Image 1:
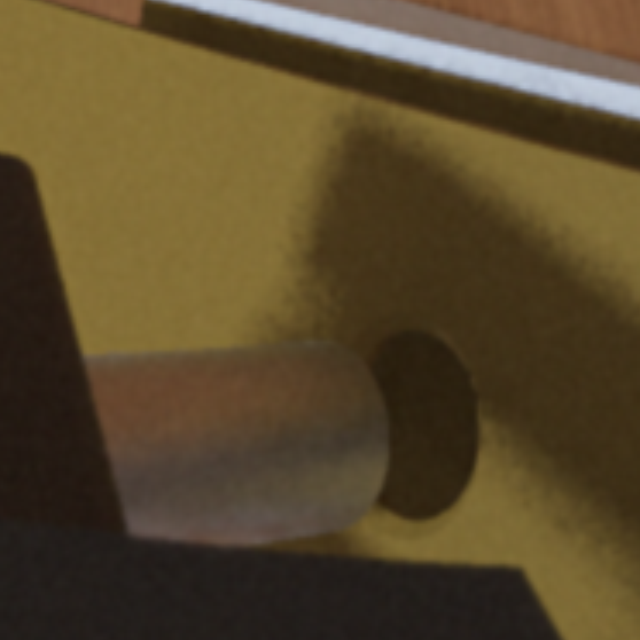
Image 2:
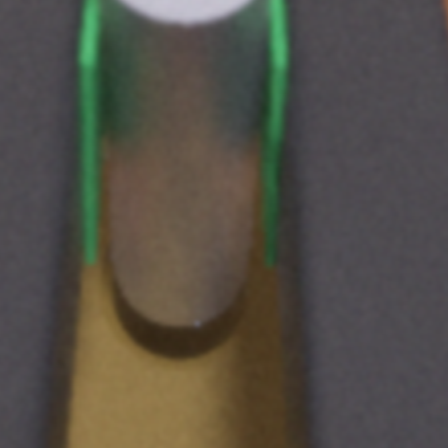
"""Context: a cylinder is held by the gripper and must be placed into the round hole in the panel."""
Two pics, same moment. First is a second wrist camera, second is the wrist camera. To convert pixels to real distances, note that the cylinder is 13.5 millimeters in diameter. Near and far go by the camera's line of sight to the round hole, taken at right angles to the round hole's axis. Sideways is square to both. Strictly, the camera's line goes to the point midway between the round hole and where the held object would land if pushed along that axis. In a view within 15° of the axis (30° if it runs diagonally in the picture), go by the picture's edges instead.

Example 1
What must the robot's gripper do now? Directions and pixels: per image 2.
It's lined up and straight, so guide it straight in.
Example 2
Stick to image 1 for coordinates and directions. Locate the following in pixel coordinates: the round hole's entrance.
[401, 427]
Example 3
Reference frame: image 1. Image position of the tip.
[324, 436]
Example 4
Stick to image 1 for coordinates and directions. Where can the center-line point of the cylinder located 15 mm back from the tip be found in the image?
[142, 455]
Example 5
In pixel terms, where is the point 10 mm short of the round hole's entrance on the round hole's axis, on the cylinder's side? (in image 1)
[292, 440]
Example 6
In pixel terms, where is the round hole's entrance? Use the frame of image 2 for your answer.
[179, 282]
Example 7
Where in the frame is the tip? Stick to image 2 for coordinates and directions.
[180, 254]
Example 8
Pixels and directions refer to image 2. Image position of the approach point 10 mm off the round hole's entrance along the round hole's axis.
[180, 243]
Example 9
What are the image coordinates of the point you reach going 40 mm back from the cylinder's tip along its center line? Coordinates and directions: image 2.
[183, 62]
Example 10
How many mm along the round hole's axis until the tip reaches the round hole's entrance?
7.2 mm
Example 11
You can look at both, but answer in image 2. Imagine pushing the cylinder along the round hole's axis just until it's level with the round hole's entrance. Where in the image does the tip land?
[180, 282]
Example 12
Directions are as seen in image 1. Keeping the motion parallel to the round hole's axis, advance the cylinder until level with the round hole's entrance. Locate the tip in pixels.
[401, 426]
